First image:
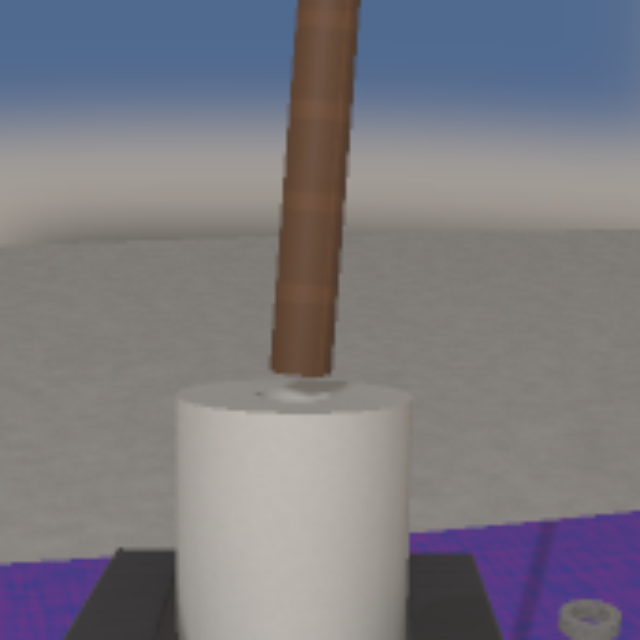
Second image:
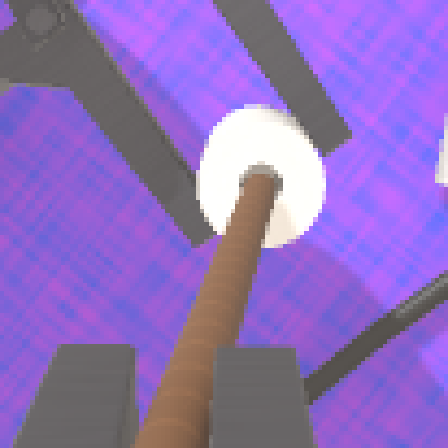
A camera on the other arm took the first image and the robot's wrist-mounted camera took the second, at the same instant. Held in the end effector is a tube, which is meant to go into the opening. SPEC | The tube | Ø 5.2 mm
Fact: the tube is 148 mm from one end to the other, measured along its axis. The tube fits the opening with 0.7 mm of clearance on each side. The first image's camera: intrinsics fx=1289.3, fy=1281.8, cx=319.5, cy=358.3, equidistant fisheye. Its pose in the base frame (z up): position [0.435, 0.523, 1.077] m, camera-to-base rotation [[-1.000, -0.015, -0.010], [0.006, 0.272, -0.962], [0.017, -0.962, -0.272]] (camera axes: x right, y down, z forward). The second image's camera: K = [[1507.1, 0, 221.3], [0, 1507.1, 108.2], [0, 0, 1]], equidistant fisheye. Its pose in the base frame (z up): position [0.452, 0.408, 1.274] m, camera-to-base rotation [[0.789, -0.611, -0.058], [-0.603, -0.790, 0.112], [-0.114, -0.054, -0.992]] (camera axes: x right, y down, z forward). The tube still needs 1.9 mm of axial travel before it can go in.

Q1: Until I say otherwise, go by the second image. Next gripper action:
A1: Swing the tube's tail end 3° right, pivoting on its tip. Move the tube 0.5 mm up in the image. Then push it straight in.
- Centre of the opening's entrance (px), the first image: [294, 395]
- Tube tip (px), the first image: [300, 371]
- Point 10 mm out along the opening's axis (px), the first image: [296, 274]
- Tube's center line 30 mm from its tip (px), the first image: [328, 10]
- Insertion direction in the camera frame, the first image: [-0.02, 0.99, 0.12]
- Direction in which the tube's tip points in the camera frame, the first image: [-0.08, 0.99, 0.13]
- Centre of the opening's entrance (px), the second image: [261, 185]
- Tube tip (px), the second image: [260, 190]
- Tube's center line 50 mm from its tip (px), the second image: [238, 251]
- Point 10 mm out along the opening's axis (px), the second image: [261, 193]
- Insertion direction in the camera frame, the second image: [0.02, -0.07, 1.00]
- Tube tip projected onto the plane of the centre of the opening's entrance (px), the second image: [259, 188]
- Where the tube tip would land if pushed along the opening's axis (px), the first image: [300, 394]
